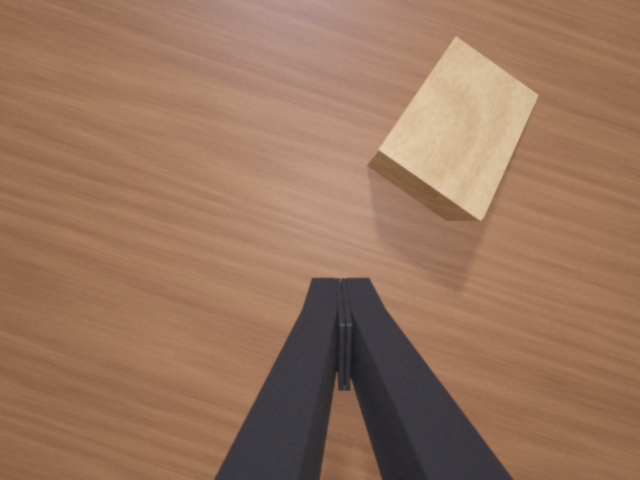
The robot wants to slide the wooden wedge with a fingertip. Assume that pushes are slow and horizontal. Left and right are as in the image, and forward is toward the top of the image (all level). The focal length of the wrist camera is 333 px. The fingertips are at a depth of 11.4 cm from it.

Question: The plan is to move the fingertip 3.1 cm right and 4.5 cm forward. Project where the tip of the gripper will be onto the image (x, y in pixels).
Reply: (433, 174)

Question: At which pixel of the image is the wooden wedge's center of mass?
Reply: (447, 142)

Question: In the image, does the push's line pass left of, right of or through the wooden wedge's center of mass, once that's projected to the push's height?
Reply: Through it

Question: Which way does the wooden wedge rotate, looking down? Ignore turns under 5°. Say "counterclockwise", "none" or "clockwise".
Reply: none

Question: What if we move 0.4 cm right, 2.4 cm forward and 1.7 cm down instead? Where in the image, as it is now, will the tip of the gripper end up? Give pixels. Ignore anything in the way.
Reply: (347, 234)
